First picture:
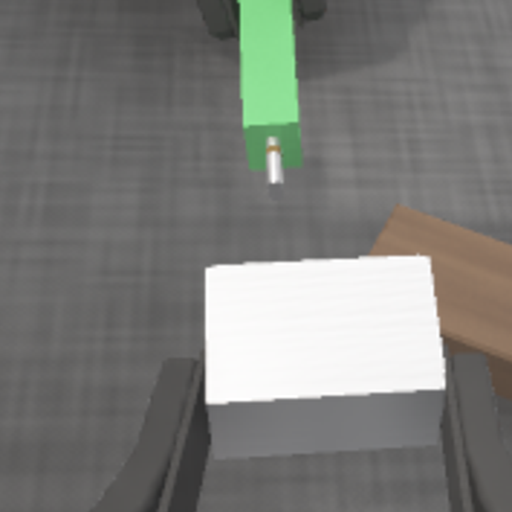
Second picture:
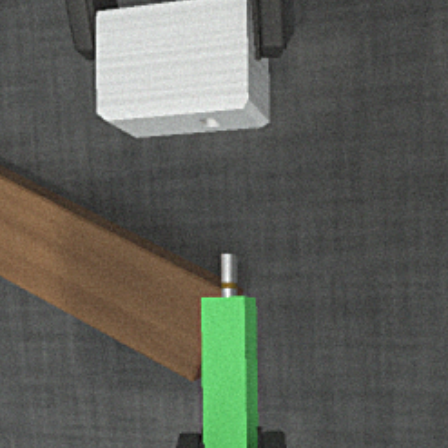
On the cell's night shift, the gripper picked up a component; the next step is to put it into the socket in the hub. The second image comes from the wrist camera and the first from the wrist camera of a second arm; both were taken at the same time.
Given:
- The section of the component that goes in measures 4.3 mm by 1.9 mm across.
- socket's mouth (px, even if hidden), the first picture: [283, 290]
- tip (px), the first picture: [275, 191]
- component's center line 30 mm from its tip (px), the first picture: [267, 16]
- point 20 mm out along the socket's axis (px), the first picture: [276, 144]
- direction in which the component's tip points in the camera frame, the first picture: [0.09, 0.78, -0.61]
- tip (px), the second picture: [228, 254]
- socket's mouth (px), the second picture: [209, 122]
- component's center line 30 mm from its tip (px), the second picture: [231, 440]
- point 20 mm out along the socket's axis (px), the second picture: [211, 254]
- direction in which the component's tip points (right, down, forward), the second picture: [-0.02, -1.00, 0.01]
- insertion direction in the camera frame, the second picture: [-0.02, -1.00, 0.01]
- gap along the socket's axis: 19 mm
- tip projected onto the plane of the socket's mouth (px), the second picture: [226, 135]
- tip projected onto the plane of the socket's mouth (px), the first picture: [282, 329]
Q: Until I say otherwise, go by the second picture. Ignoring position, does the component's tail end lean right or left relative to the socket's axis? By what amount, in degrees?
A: 0°
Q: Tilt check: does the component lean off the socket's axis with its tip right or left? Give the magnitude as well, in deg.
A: 0°
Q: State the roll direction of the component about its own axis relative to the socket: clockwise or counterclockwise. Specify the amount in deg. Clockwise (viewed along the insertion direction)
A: Can't tell exactly from this view: probably between 25° clockwise and 4° counterclockwise. A closer look or another angle would help.
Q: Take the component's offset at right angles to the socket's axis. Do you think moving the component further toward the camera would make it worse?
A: No
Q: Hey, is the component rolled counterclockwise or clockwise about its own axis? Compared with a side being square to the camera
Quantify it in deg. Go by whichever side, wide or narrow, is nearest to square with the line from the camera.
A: Hard to tell from this view: somewhere between 7° counterclockwise and 40° counterclockwise. I'd look again from closer, or from another side.
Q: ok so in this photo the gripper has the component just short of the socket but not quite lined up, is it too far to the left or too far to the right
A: too far to the right
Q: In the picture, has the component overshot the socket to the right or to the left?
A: It has overshot to the right.
